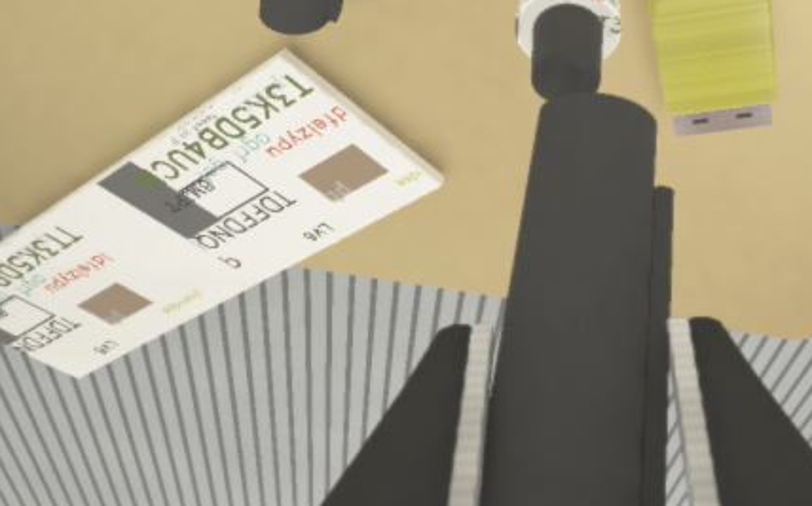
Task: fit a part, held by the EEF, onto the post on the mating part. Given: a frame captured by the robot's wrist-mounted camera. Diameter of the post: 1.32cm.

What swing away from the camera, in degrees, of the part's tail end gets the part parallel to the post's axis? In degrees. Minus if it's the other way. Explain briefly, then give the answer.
If it were straight, the part would be seen about 46° from end-on
It's seen about 65° from end-on
Its tail end leans 65 - 46 = 19° farther from the camera, so its leading end points closer to the camera
So: -19
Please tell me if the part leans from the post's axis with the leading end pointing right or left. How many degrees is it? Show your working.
Leading end at [597, 119]
30 mm back along its center line: [570, 370]
If it were straight, that would be at [601, 339]
The difference has a component of 29.5 px left
At about 9.37 px/mm, that's 29.5 / 9.37 = 3.1 mm
Its tail end leans asin(3.1 / 30) = 6° that way, so its leading end points right
So: 6° right
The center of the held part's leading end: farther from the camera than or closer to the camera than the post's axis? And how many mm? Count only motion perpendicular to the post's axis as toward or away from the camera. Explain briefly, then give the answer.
Leading end at [597, 119], post at [564, 116]
Gap along the axis ≈ 8.2 mm
Pushed straight on, it lands at [597, 78]
Its miss has a component of 38.3 px closer to the camera
Scale that way ≈ 4.75 px/mm
Offset = 38.3 / 4.75 = 8.1 mm
So: 8.1 mm closer
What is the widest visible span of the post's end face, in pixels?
25
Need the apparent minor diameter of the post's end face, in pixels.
18
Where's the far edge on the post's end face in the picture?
[564, 125]
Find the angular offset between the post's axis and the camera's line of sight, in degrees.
46
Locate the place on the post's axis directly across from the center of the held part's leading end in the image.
[562, 158]
